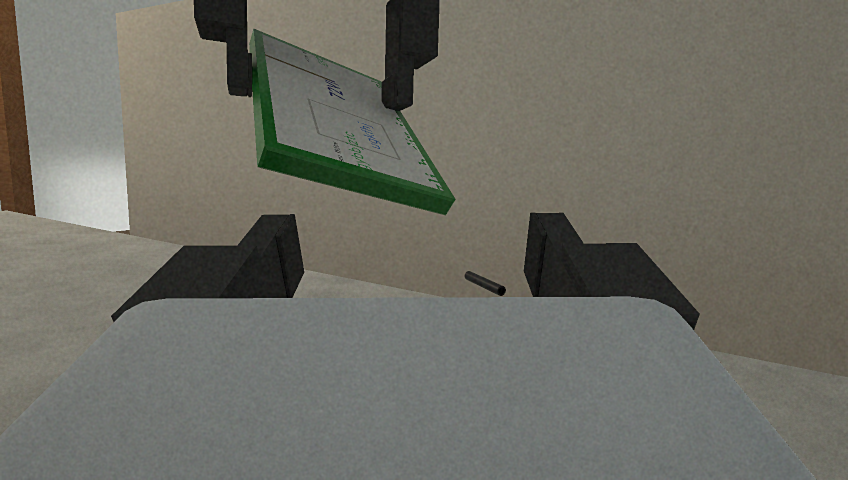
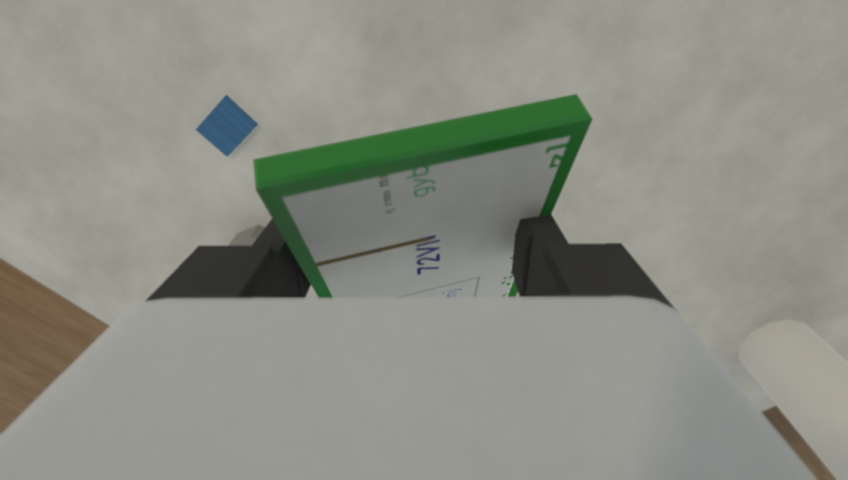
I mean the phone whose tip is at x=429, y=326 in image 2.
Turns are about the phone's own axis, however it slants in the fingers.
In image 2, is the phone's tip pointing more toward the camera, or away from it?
Away

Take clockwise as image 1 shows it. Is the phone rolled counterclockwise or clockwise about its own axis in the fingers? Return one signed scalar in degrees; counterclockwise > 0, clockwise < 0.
-14.7

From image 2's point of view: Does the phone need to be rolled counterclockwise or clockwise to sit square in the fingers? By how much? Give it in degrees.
Clockwise, 14.7°

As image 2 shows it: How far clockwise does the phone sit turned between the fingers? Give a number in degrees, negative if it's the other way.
-14.7

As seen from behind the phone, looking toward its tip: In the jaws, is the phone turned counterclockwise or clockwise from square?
Counterclockwise
